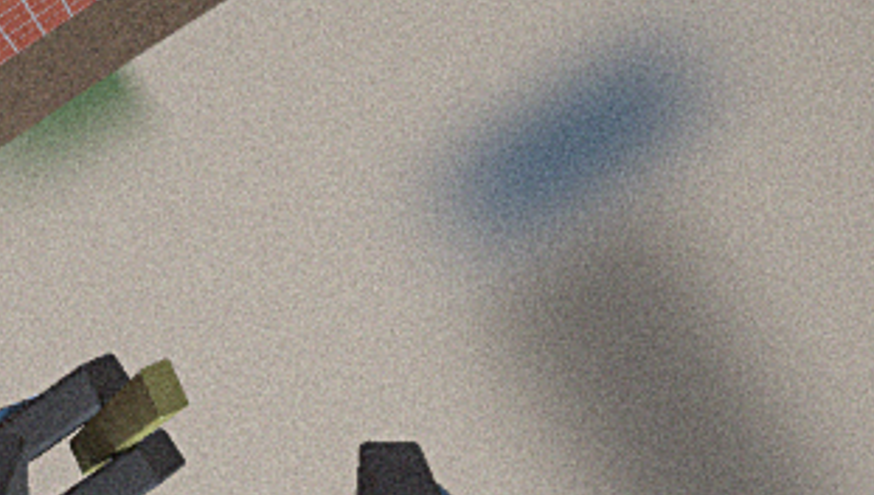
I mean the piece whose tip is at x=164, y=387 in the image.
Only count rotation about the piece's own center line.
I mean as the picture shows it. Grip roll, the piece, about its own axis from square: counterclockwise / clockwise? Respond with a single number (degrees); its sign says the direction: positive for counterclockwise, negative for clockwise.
-10
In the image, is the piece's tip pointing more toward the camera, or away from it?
Toward
